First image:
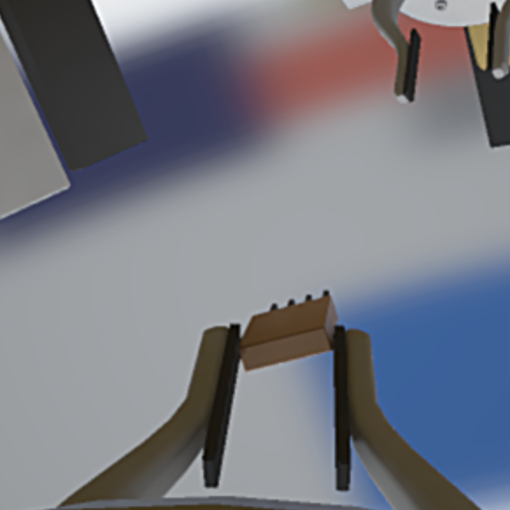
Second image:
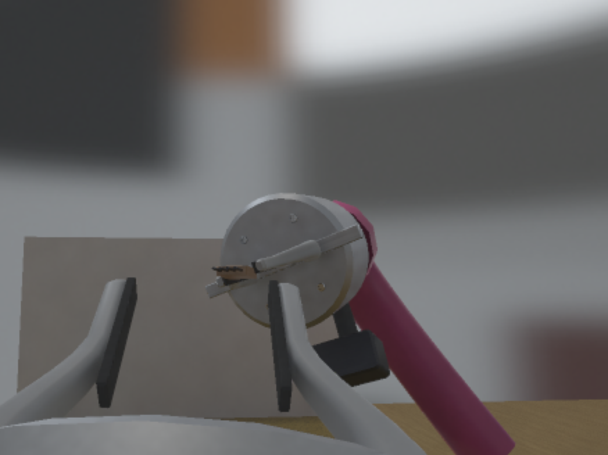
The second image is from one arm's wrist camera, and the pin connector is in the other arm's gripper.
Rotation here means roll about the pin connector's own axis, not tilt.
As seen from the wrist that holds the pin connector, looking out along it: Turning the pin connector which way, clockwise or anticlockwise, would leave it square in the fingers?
Clockwise
